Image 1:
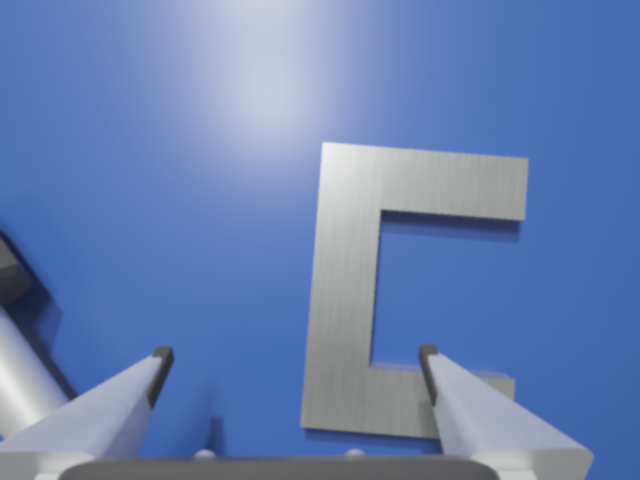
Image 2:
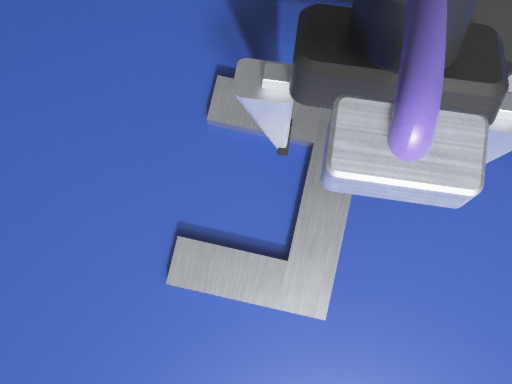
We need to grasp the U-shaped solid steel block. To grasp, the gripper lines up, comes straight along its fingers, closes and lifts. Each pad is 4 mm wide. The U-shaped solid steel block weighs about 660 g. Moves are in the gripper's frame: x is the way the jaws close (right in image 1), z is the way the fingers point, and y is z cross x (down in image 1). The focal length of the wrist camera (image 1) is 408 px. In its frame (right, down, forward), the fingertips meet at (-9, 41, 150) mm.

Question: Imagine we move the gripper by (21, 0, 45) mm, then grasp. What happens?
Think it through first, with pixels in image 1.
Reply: Open fingertips: (248, 283) and (442, 282)
Their height above the table: 6 mm
Way in: clear.
The fingers overlap it by 8 mm from their tips.
Width at the pads: 28 mm
Once gripped, the pads press on it about 5° from head-on.
Weight: about 660 g
Center of mass: (393, 288)
The pads can hold that.
Answer: It's held firmly, and lifts cleanly.
